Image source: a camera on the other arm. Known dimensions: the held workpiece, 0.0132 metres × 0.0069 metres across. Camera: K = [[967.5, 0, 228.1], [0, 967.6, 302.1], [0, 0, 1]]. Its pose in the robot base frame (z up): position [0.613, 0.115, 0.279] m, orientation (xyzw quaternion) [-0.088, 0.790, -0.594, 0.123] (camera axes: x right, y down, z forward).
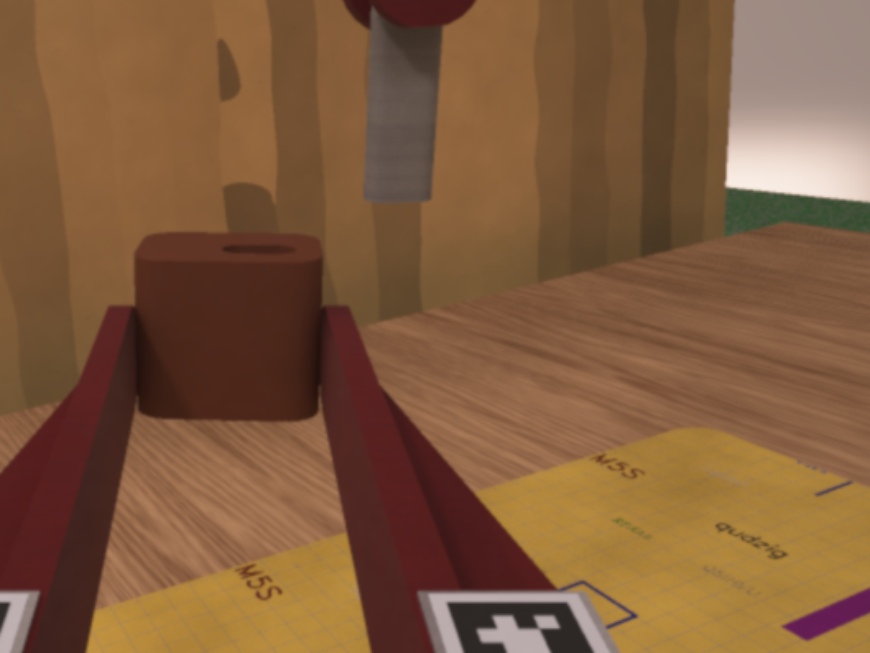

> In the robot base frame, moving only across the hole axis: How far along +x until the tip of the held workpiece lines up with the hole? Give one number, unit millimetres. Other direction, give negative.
25.4
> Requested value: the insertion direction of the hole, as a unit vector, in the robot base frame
[0.09, 0.03, -1.00]
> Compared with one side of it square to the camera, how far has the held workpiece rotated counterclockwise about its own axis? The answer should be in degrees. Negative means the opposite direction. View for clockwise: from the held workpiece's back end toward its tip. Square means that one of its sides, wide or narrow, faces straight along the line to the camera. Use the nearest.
13
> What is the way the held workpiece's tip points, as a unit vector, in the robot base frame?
[0.10, -0.06, -0.99]
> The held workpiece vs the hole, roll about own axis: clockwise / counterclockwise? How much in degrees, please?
6° counterclockwise
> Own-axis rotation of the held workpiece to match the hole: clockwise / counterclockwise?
Clockwise
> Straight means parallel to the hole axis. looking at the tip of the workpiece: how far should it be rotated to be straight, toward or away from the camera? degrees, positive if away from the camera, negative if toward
-5°
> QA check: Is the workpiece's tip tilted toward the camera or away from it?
The tip is tilted 5° away from the camera.
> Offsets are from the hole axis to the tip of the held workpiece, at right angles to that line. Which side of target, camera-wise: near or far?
Far.
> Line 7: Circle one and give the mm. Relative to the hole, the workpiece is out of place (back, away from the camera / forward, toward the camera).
Back, away from the camera, 3.0 mm
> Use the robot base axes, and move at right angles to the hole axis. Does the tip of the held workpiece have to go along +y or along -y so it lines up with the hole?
+y
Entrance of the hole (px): (259, 249)
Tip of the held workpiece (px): (397, 198)
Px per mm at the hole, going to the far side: 1.1
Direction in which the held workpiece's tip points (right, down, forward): [0.01, 0.94, 0.35]
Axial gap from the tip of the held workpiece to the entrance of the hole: 10.2 mm
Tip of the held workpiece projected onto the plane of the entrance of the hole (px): (394, 249)
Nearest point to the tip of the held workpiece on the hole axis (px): (259, 197)
